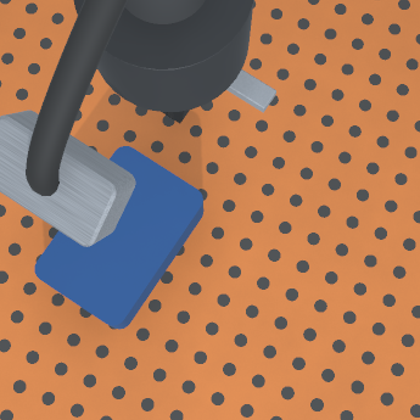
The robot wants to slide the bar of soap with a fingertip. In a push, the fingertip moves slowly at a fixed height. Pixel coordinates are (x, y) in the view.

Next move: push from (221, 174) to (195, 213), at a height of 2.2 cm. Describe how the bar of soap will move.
It slides, and turns clockwise by about 10° (seen from above).

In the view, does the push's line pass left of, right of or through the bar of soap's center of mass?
Right of it

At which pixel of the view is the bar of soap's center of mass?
(122, 238)

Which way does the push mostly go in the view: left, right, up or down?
down
